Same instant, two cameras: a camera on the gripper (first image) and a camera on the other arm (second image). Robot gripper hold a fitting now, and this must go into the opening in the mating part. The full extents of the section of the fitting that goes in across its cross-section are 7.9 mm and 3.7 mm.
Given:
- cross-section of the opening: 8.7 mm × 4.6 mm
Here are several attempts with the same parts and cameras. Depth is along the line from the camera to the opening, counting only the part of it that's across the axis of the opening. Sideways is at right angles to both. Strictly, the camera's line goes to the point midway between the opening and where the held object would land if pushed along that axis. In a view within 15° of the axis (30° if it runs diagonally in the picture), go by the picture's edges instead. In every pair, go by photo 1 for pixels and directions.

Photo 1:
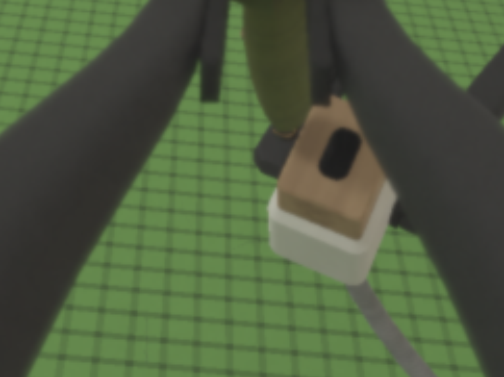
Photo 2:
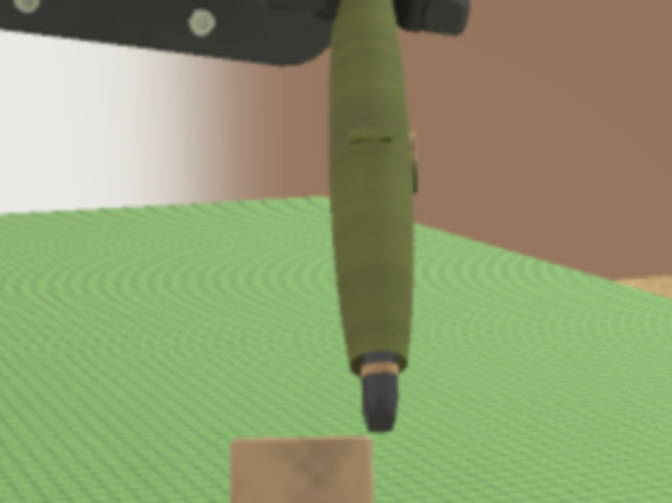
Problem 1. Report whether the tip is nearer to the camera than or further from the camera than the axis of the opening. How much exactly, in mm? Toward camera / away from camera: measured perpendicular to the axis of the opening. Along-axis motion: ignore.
4 mm further
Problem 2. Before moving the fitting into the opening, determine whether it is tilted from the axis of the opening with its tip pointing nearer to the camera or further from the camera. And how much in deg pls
7 degrees further
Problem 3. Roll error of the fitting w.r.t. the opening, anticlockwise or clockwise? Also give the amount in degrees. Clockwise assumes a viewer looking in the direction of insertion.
0 degrees
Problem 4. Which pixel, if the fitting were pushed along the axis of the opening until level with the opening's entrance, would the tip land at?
(291, 131)
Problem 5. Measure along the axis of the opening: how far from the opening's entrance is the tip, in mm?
3 mm

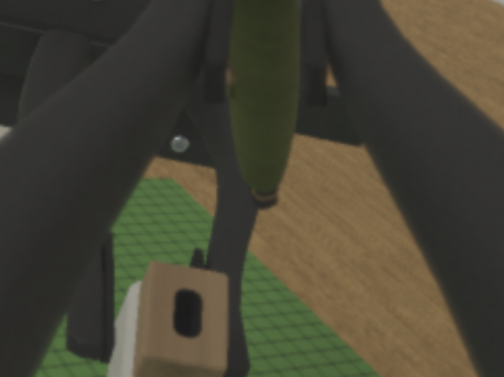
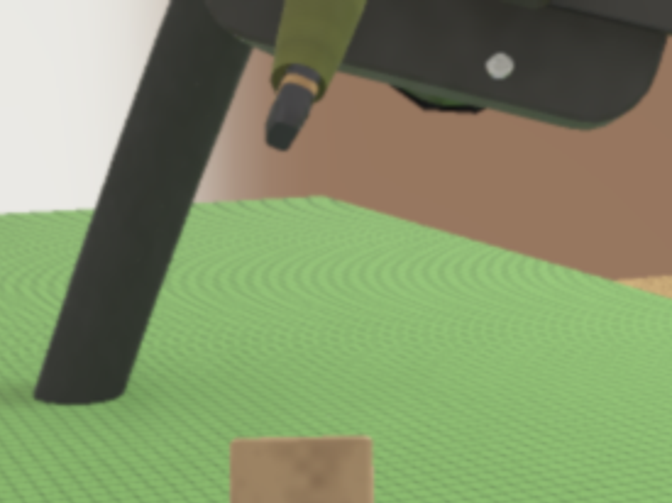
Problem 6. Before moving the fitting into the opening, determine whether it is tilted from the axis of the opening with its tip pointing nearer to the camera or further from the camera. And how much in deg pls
13 degrees further
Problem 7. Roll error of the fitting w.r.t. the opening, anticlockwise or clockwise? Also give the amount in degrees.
16 degrees anticlockwise
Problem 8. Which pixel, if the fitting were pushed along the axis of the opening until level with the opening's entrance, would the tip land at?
(197, 318)
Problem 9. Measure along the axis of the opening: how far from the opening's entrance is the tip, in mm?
35 mm

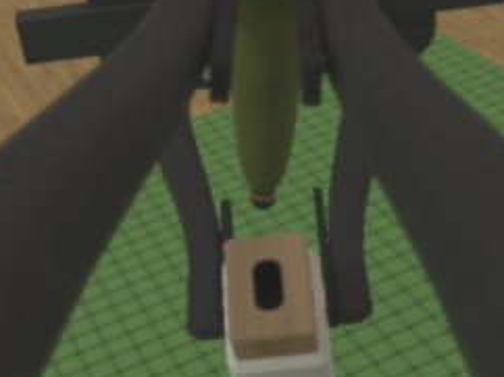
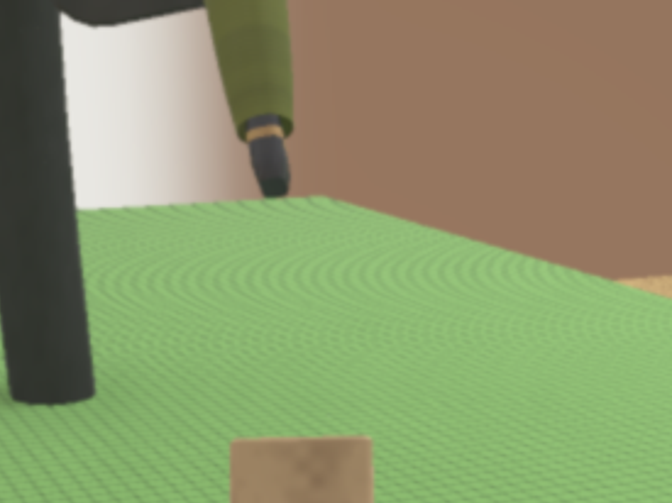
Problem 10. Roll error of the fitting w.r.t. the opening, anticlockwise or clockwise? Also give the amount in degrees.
5 degrees clockwise
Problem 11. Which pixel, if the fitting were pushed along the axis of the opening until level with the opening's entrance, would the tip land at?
(283, 282)
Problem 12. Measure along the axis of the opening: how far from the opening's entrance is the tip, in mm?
29 mm

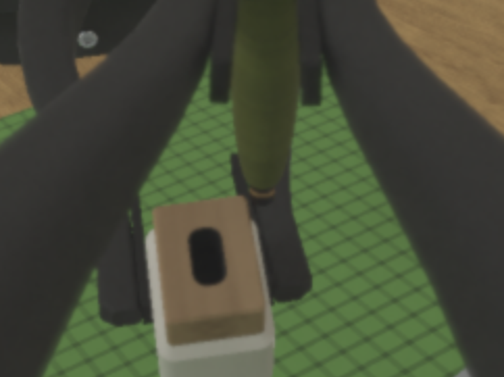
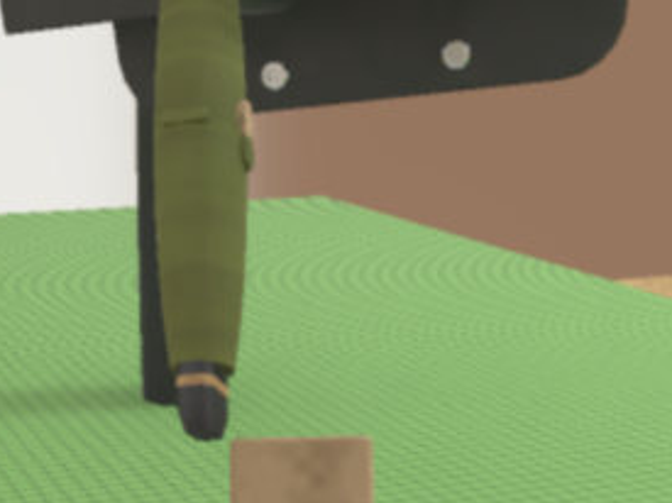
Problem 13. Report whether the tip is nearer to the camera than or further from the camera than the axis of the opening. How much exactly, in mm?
11 mm further
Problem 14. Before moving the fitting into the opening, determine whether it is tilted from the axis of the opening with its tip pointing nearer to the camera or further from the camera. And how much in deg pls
0 degrees
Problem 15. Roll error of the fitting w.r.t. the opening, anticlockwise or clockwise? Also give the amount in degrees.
11 degrees clockwise
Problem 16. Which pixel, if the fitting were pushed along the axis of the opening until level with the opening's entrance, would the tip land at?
(262, 188)
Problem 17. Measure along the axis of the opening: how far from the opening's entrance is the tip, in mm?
0 mm
